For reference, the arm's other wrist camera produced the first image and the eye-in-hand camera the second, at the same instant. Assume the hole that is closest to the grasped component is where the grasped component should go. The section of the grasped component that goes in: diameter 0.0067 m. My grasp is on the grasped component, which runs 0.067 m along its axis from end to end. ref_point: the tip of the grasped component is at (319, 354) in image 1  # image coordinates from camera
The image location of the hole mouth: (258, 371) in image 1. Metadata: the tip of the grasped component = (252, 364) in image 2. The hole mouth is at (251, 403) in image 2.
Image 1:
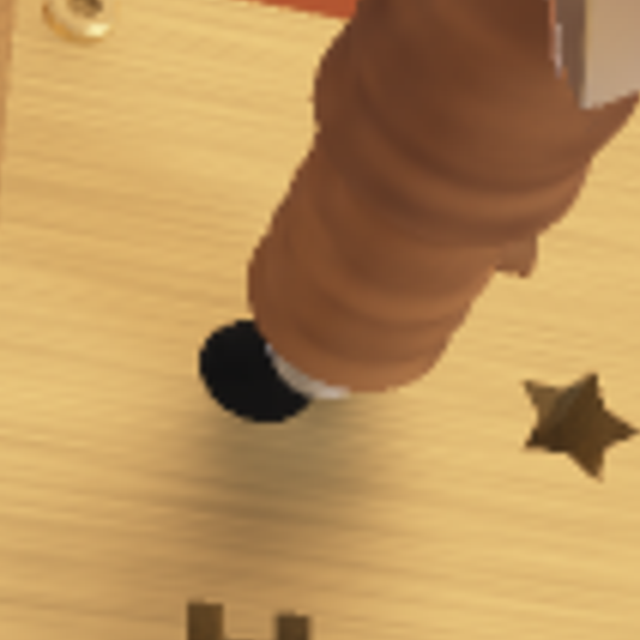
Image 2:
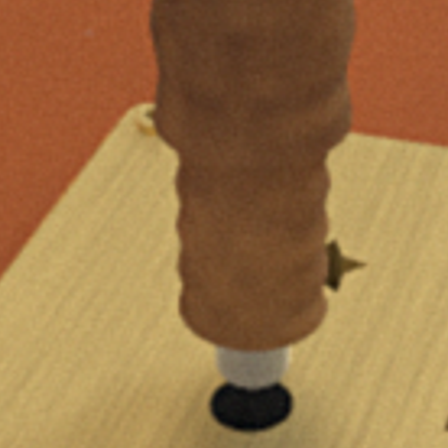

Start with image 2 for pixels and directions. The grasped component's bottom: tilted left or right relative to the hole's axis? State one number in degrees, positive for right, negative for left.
-2.4
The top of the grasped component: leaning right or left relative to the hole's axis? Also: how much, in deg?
right, 2.4°
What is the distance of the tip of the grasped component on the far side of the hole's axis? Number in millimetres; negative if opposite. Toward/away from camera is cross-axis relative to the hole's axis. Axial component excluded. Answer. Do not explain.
3.7
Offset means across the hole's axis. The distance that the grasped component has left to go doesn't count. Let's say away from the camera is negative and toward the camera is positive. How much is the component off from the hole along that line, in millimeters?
-3.7 mm
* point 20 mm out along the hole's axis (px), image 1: (347, 191)
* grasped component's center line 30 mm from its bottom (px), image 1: (471, 90)
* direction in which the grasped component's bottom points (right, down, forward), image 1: [-0.38, 0.52, 0.76]
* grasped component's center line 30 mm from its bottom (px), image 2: (252, 80)
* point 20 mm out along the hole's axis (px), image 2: (241, 220)
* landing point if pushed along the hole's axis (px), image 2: (253, 376)
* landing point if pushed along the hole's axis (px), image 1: (312, 366)
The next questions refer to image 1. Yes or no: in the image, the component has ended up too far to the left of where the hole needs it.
No
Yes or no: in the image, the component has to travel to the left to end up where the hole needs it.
Yes
